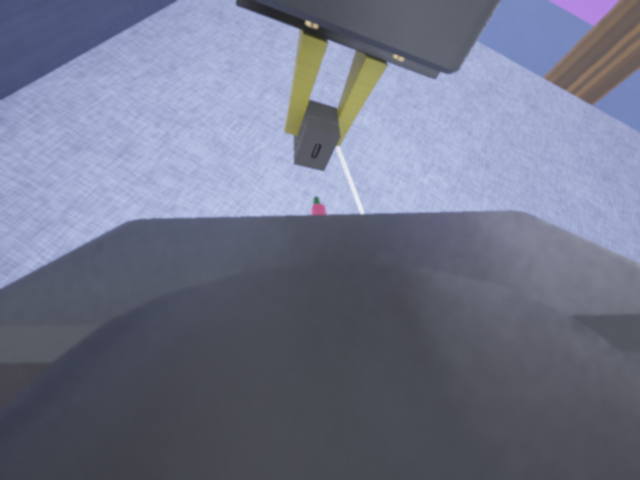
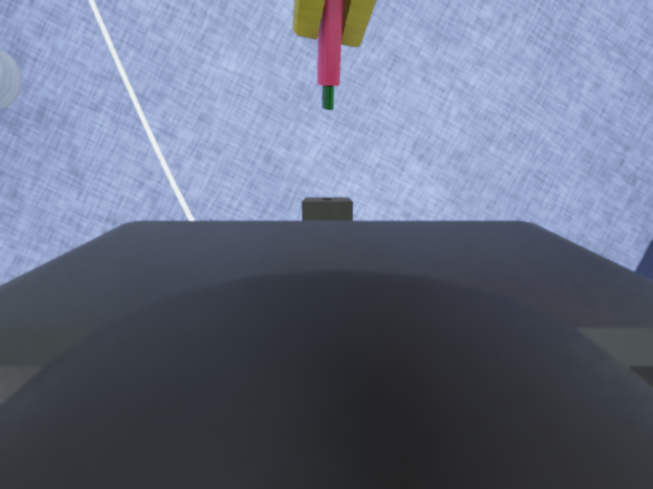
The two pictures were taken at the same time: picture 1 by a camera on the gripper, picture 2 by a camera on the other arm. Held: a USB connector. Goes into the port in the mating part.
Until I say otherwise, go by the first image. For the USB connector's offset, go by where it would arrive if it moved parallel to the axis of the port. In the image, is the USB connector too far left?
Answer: Yes

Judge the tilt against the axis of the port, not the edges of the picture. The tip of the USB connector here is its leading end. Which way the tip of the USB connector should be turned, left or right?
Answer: It should be turned to the right.

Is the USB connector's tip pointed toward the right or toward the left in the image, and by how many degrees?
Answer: Toward the left, 4.3°

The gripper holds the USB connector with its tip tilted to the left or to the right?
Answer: The tip is tilted to the left.

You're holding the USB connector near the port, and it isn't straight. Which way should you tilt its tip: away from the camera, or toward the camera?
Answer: toward

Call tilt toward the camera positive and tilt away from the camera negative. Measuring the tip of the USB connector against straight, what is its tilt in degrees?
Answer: -15.1°

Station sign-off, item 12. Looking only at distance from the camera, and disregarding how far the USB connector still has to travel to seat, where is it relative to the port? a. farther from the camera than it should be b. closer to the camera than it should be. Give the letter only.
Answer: a

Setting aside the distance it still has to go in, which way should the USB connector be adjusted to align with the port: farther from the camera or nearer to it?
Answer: Nearer

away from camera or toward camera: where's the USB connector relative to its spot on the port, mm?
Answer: away from camera, 3.5 mm

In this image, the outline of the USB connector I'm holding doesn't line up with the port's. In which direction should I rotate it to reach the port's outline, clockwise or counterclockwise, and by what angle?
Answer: Clockwise, 13.5°.
